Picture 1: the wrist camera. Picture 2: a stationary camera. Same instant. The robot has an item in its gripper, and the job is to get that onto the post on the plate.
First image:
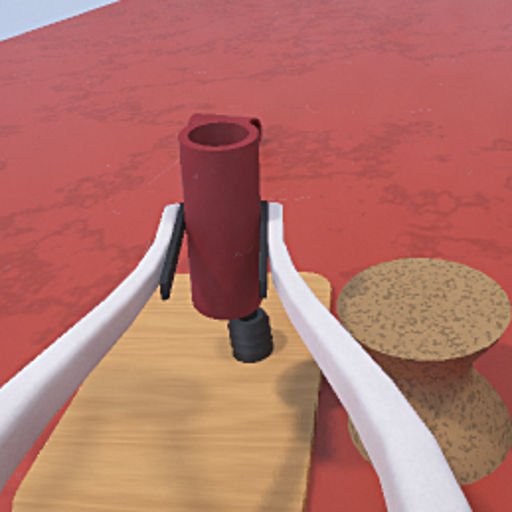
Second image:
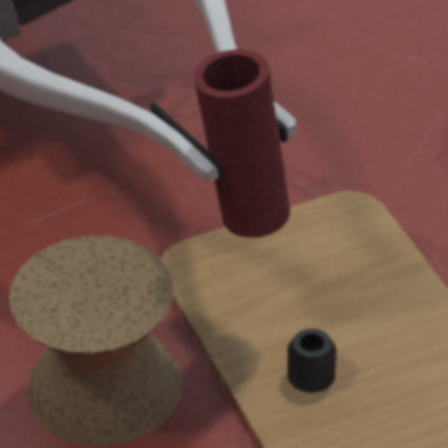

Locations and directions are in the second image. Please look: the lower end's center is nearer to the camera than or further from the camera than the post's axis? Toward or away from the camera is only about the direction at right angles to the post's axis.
further
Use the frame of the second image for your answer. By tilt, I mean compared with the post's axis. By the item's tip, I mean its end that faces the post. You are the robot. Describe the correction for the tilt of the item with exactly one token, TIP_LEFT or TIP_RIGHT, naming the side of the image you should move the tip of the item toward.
TIP_LEFT
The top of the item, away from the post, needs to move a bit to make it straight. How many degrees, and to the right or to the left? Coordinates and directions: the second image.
7° to the right
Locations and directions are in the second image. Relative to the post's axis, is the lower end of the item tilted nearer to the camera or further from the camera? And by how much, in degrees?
0°
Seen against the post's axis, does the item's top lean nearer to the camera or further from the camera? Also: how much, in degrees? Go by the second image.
0°
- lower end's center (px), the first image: (227, 297)
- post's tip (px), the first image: (247, 314)
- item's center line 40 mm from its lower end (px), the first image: (220, 162)
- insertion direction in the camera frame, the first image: [0.13, 0.94, 0.32]
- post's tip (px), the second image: (312, 342)
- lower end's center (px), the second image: (256, 214)
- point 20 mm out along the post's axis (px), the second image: (313, 291)
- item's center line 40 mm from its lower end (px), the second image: (235, 97)
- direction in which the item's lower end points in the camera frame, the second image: [0.11, 0.60, 0.79]
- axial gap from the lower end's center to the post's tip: 26.1 mm
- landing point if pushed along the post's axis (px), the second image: (257, 282)
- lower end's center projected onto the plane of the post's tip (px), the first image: (241, 376)
